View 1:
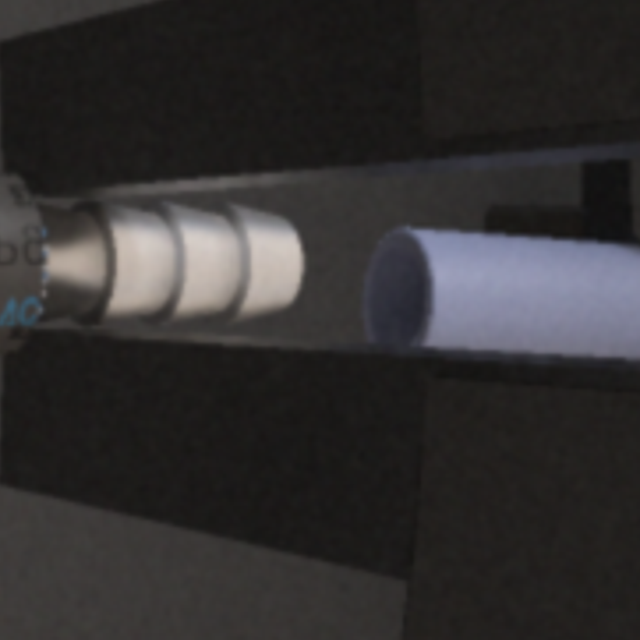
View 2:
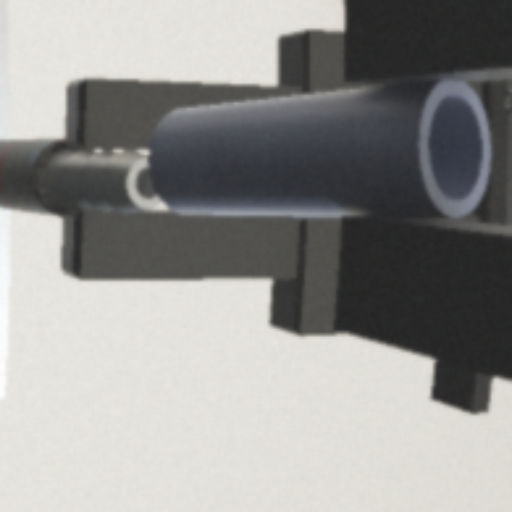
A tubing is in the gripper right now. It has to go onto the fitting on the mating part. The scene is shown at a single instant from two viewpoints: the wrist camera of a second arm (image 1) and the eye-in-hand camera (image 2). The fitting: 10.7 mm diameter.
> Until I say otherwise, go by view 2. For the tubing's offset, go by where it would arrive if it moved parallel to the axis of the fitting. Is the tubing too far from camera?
No
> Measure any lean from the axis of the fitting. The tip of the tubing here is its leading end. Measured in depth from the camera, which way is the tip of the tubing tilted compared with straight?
Toward the camera
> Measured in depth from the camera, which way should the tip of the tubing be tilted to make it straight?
Away from the camera
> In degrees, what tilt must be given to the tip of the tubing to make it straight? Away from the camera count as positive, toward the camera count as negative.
+8°
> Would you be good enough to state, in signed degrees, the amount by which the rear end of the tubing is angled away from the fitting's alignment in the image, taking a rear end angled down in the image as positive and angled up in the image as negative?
-3°
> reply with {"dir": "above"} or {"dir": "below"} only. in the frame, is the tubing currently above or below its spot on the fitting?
{"dir": "above"}
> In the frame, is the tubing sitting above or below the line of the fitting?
Above
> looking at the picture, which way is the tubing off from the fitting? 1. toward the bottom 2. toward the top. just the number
2
